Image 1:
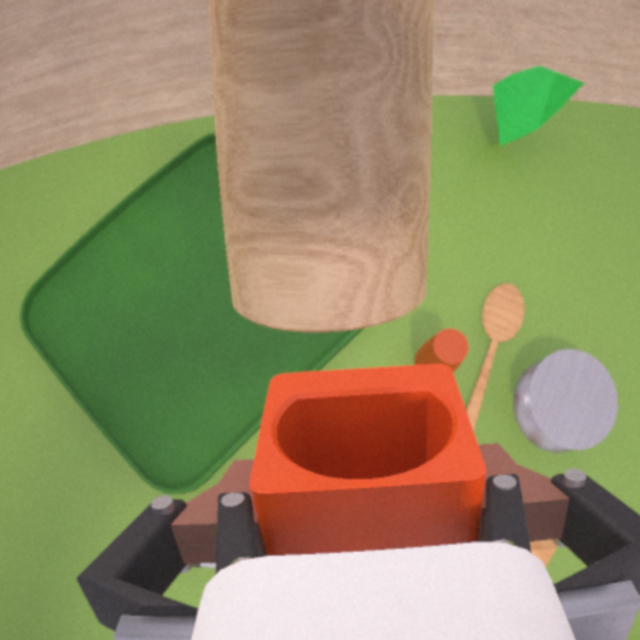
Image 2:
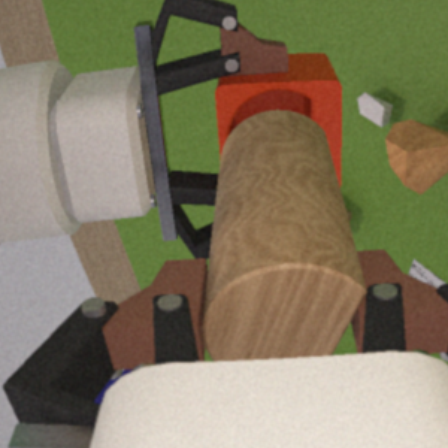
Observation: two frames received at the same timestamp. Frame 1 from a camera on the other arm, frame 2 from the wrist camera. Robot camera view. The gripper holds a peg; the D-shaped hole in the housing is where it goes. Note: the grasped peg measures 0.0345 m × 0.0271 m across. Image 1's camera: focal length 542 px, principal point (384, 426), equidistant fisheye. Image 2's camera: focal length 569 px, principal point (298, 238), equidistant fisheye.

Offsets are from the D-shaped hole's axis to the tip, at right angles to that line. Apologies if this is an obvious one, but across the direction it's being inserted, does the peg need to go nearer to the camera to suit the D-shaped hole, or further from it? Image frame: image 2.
further

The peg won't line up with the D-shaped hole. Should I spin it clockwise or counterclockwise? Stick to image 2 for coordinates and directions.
Spin it 20.8° counterclockwise.

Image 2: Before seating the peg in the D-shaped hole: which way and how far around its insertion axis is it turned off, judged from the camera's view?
clockwise 20.8°

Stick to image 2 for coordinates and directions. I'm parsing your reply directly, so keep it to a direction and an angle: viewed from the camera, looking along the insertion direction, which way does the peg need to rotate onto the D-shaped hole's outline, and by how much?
counterclockwise 20.8°

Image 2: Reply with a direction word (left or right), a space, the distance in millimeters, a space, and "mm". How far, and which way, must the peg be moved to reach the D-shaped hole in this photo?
right 1.4 mm

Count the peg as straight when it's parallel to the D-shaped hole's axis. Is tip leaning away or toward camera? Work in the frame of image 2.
toward
